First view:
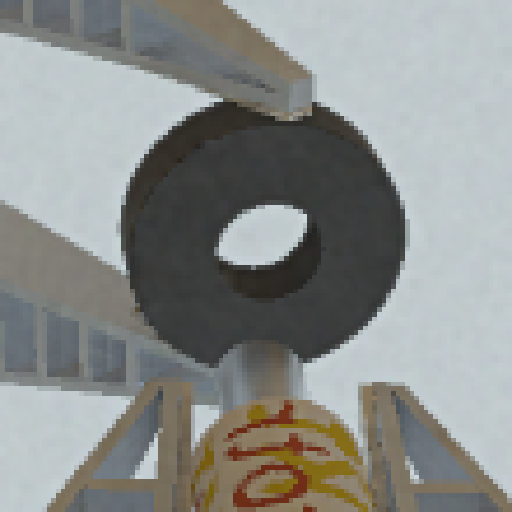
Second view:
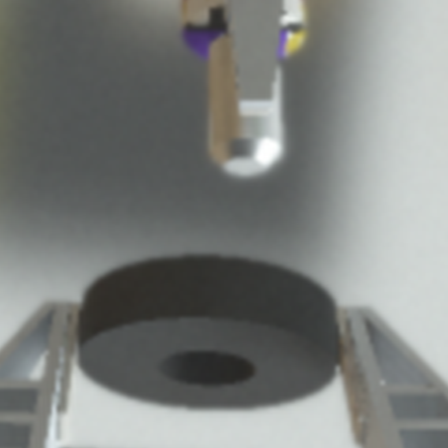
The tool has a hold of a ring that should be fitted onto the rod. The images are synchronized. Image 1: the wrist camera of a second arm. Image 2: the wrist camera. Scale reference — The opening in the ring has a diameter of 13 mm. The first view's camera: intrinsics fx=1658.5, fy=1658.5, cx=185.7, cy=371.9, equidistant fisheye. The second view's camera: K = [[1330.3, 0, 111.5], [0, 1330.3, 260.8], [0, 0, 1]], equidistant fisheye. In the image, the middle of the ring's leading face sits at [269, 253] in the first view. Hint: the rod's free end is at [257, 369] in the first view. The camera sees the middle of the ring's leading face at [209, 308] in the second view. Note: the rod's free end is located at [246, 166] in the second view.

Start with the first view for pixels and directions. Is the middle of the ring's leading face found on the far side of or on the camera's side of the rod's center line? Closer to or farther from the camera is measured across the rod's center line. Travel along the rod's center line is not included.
camera's side

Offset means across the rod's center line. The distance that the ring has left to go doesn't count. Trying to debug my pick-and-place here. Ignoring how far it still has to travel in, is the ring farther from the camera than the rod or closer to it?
Closer

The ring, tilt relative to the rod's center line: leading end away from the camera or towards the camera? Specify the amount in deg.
4 degrees away

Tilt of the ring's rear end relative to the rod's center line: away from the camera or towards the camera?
towards

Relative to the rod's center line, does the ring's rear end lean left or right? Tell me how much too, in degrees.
5 degrees left

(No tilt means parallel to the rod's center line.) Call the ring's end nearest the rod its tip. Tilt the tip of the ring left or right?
Left
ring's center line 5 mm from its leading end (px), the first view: [261, 234]
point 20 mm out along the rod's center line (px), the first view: [242, 288]
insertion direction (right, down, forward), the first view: [0.05, 0.50, -0.87]
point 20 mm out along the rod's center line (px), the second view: [248, 306]
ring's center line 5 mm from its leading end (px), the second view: [208, 343]
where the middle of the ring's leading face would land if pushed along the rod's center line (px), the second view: [209, 175]
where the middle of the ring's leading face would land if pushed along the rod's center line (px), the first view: [286, 330]

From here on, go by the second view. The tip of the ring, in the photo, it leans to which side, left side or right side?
right
